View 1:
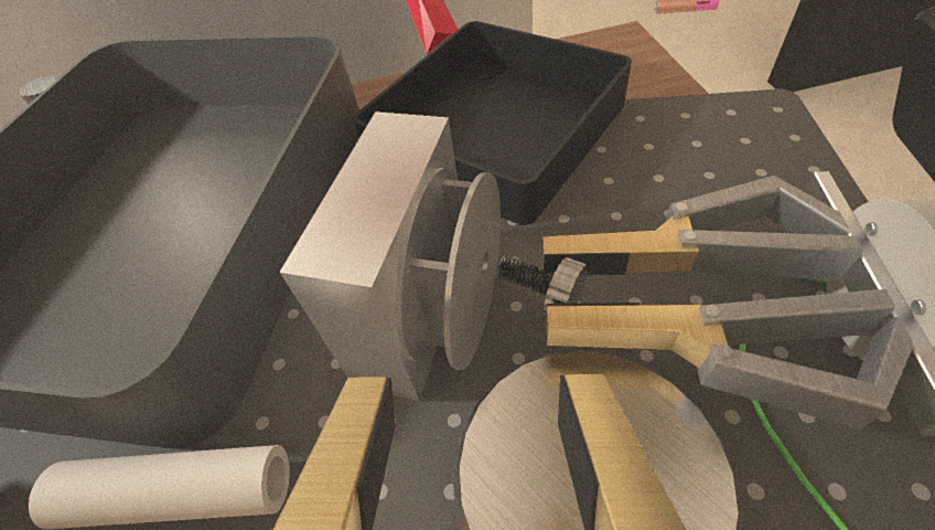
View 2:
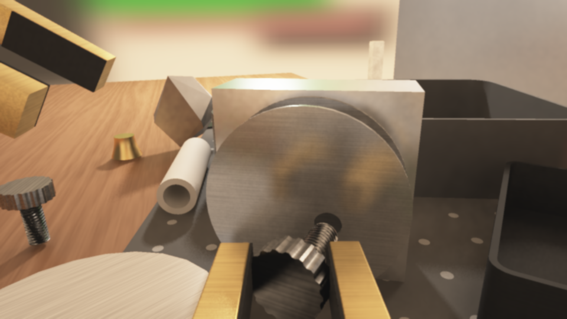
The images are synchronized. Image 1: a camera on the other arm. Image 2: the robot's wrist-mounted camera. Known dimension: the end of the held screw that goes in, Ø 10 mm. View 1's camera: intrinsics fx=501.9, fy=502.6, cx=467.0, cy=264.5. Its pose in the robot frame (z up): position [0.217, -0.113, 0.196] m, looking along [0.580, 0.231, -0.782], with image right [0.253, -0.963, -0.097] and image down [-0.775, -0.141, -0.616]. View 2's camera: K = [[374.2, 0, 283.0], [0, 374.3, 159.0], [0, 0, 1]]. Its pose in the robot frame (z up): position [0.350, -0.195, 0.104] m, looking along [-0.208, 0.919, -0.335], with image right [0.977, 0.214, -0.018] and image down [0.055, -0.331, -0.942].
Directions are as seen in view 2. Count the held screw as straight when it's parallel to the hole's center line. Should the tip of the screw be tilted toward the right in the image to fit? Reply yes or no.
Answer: no
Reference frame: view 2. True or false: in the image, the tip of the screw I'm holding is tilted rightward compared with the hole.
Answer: True
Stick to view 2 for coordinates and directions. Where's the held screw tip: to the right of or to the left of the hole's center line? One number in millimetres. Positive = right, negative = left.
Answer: -0.1
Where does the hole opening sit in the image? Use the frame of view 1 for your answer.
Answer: (485, 263)
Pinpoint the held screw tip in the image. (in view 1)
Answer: (501, 265)
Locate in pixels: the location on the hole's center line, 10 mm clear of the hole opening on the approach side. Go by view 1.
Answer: (509, 267)
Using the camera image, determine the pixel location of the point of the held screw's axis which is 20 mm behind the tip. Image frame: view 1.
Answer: (547, 283)
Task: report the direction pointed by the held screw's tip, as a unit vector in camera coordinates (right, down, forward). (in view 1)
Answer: [-0.86, -0.33, 0.38]
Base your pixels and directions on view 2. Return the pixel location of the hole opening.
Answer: (327, 225)
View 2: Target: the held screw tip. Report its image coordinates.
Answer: (325, 234)
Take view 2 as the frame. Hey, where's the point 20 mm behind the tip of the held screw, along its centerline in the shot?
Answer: (301, 265)
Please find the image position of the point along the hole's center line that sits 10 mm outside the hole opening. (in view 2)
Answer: (324, 239)
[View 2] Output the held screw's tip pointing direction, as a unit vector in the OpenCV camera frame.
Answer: [0.46, -0.30, 0.84]
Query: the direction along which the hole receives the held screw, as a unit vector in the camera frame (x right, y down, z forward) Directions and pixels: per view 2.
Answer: [0.21, -0.33, 0.92]
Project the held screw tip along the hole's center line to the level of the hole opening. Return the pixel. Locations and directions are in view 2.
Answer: (327, 225)
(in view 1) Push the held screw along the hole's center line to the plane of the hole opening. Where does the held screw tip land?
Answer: (485, 263)
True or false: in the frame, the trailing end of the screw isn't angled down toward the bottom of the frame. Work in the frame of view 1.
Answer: False
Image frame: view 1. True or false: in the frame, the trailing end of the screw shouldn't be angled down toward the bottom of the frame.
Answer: True
